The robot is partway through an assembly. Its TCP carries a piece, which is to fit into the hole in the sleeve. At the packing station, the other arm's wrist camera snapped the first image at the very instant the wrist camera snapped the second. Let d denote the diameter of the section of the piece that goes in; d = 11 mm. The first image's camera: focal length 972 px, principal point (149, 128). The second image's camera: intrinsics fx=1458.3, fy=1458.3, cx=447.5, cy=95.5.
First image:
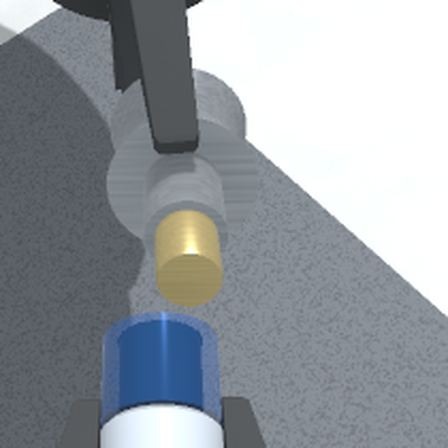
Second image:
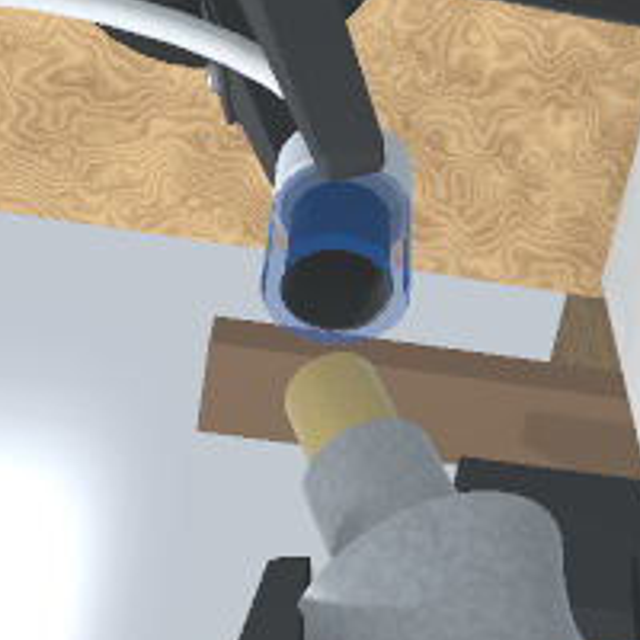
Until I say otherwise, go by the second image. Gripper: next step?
Tilt the piece's rear end 22° left and 3° away from the camera, pivoting on its tip. Move the piece 4.9 mm toward the camera. Then guide it straight in.

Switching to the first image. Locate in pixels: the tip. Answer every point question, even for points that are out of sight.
(189, 280)

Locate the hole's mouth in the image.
(160, 341)

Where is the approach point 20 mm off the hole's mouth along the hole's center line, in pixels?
(158, 235)

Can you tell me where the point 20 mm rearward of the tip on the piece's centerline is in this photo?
(184, 215)

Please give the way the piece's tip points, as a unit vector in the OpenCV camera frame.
[0.01, 0.44, -0.90]

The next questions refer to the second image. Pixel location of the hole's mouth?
(335, 291)

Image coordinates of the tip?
(329, 387)

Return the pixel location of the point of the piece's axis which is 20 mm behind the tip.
(390, 516)

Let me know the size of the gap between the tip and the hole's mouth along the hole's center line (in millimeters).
10.8 mm

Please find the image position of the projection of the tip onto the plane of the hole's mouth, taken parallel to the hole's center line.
(334, 321)

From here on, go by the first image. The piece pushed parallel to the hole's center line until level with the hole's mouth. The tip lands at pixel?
(191, 339)
